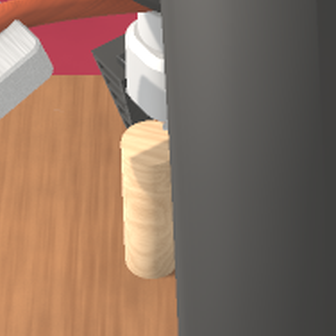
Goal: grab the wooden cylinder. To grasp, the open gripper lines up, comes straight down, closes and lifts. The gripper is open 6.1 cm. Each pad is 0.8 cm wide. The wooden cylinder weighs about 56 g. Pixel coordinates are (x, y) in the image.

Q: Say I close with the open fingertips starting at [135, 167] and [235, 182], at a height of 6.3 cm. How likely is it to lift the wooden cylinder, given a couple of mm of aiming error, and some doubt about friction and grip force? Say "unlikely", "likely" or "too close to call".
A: unlikely
